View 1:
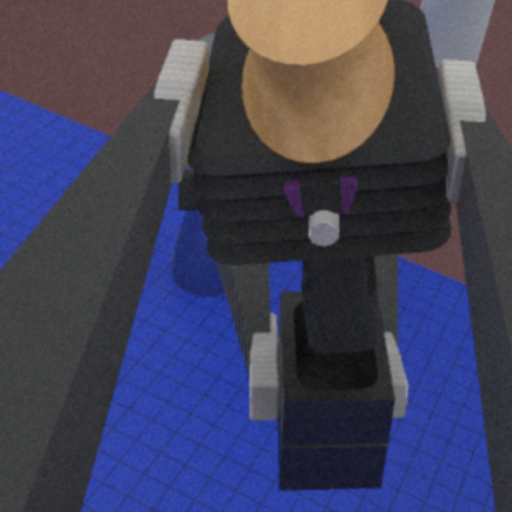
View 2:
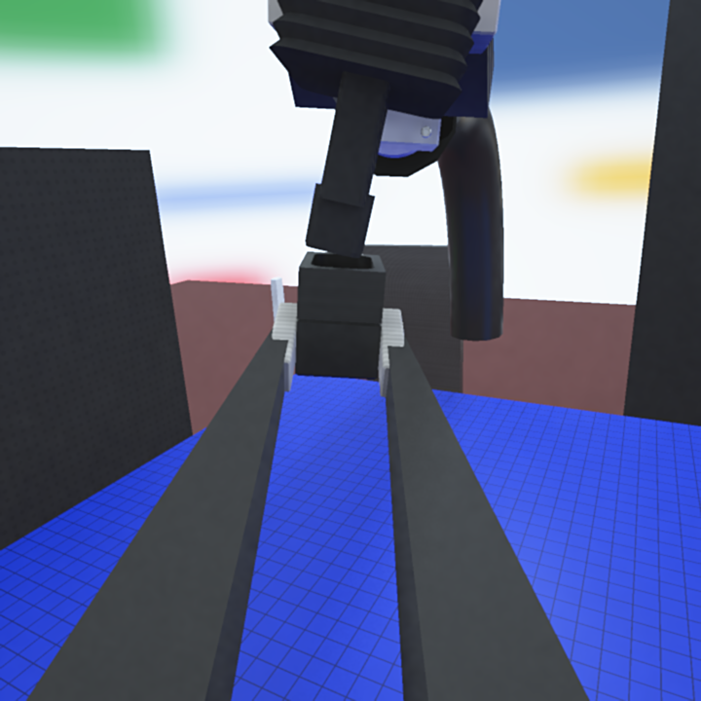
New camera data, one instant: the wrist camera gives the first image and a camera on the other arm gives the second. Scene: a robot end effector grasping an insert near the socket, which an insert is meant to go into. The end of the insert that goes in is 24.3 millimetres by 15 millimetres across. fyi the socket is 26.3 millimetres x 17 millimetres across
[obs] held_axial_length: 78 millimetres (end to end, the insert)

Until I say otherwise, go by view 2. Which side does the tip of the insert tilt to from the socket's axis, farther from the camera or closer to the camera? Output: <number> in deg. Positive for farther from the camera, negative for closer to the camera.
-1
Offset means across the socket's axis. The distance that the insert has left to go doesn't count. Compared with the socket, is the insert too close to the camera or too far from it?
Too close
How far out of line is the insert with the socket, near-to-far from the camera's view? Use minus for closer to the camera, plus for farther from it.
-5.0 mm
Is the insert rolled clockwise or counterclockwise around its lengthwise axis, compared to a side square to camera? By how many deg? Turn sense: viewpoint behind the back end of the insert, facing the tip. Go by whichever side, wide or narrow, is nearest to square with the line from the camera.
Clockwise, 4°
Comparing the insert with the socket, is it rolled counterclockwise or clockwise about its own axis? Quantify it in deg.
Clockwise, 4°
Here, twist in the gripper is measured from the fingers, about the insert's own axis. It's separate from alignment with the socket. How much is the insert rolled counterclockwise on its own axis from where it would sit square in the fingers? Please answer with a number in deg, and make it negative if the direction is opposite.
2
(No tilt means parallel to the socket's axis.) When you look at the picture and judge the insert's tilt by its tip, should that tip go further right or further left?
The tip should go further right.
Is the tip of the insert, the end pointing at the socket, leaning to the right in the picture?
No
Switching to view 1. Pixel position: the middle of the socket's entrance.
[334, 341]
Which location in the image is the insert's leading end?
[344, 311]
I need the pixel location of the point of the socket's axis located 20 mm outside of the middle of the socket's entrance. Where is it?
[341, 271]
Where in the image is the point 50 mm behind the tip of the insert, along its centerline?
[323, 120]
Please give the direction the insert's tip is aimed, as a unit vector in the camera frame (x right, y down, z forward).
[0.07, 0.82, 0.57]
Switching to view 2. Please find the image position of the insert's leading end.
[335, 248]
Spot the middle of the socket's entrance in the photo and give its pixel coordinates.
[342, 260]
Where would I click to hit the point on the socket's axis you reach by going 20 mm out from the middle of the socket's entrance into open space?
[346, 186]
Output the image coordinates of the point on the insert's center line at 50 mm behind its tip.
[376, 47]
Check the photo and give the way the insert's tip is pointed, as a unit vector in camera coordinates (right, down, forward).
[-0.21, 0.94, 0.28]
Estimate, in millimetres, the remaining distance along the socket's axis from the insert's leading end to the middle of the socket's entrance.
3.9 mm
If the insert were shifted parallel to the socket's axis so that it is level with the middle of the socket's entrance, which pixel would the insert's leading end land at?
[334, 262]
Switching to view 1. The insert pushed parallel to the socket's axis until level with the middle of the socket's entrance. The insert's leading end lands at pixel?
[342, 324]
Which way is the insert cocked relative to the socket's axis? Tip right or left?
Right
